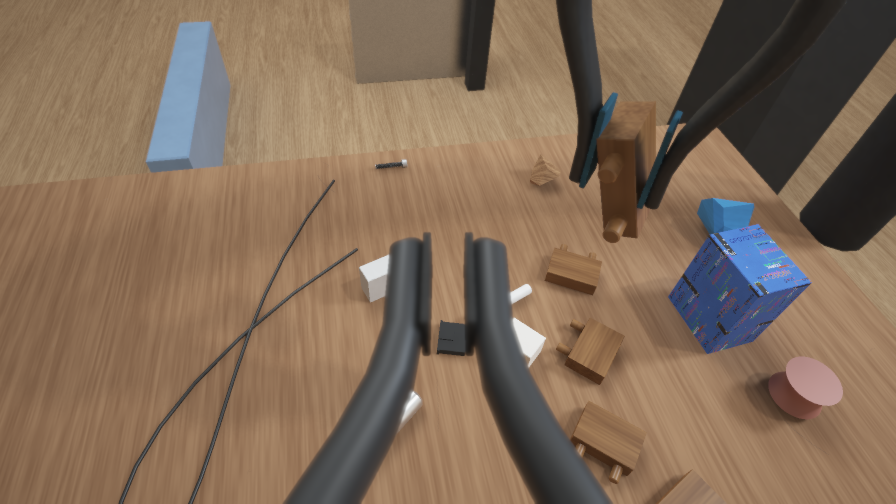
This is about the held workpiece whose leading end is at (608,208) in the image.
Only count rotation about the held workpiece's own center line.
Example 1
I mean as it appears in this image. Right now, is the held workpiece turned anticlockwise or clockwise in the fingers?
Anticlockwise
